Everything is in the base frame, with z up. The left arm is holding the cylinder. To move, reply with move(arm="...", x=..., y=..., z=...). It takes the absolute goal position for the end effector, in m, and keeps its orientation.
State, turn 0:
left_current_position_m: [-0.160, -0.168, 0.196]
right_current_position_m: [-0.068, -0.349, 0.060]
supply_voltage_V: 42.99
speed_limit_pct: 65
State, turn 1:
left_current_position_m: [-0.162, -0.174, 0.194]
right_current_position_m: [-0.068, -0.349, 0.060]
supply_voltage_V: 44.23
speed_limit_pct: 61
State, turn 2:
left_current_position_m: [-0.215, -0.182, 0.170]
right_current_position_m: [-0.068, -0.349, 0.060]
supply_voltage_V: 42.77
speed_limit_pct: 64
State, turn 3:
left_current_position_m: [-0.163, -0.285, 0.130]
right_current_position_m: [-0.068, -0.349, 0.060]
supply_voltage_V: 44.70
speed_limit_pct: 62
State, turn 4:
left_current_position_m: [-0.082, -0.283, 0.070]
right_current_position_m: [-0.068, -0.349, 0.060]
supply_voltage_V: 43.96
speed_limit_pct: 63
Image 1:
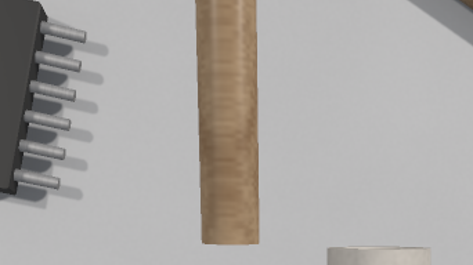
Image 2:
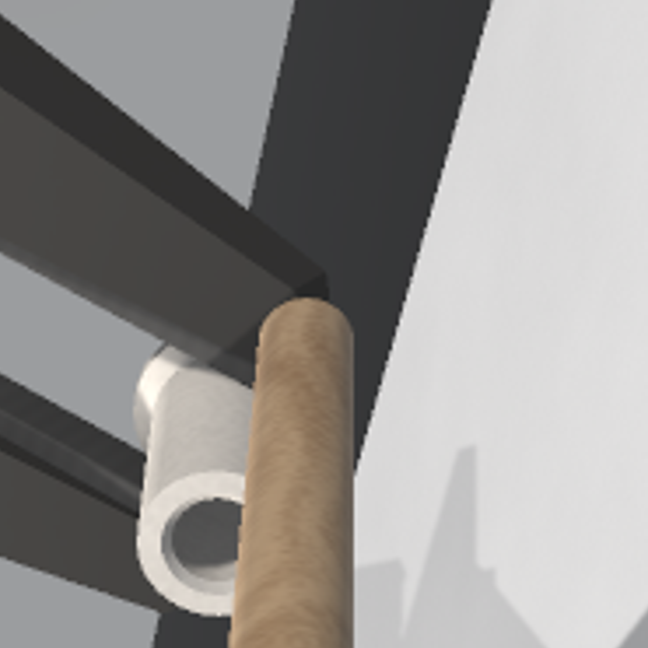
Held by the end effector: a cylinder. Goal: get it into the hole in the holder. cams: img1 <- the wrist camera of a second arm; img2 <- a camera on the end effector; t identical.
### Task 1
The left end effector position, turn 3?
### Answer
[-0.163, -0.285, 0.130]
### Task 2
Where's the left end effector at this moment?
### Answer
[-0.082, -0.283, 0.070]
